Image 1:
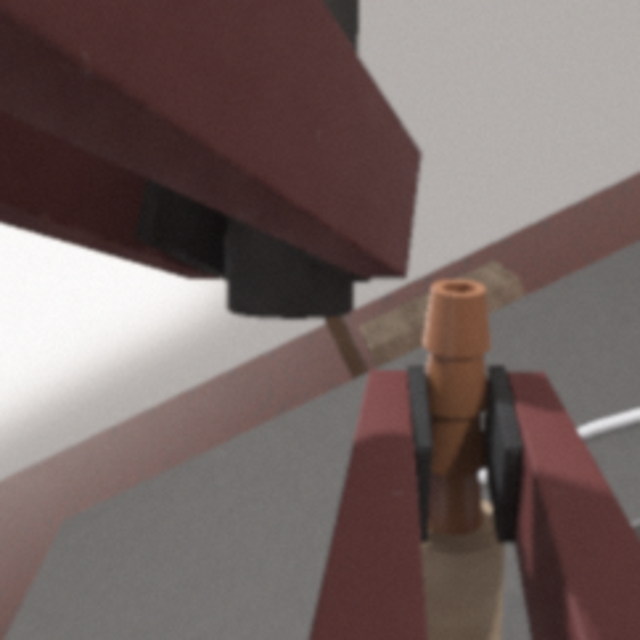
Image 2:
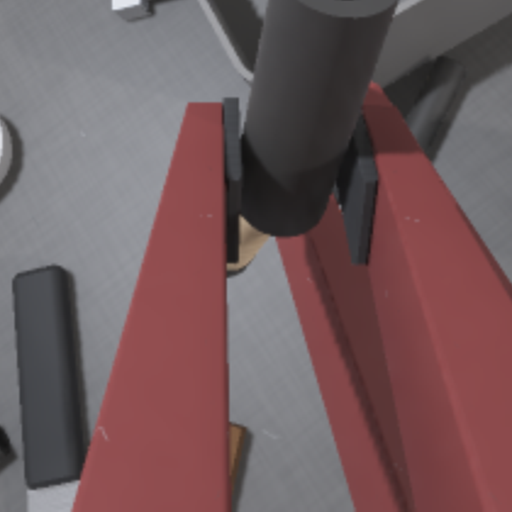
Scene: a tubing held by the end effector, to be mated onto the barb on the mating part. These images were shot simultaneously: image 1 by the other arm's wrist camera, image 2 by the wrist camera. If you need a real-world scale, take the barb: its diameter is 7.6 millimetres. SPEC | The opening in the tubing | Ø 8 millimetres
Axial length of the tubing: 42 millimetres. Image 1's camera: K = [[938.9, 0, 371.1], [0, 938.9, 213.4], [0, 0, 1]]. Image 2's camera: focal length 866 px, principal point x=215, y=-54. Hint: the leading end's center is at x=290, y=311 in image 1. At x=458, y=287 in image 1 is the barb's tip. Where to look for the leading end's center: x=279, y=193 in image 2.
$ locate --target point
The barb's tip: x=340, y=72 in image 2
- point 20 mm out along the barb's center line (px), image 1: x=464, y=105
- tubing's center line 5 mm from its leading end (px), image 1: x=290, y=259
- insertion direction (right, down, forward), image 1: [-0.01, 0.97, 0.23]
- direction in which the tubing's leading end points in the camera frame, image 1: [-0.02, 1.00, 0.02]
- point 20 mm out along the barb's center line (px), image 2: x=386, y=1
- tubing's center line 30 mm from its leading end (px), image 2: x=319, y=46
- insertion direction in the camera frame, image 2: [-0.17, 0.56, 0.81]
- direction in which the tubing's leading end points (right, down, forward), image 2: [-0.09, 0.71, 0.70]
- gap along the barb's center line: 1.3 mm
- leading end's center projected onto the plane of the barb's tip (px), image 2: x=277, y=197
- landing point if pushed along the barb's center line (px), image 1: x=290, y=324
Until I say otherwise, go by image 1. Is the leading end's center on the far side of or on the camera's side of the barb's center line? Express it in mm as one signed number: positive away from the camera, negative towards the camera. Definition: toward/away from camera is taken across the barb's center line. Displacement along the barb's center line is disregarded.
-12.4
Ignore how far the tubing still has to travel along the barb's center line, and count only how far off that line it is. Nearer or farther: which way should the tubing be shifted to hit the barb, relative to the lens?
Farther
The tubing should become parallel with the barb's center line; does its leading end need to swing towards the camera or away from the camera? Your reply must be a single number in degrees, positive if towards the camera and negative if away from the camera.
-12
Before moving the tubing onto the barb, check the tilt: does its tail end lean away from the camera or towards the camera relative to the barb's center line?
away
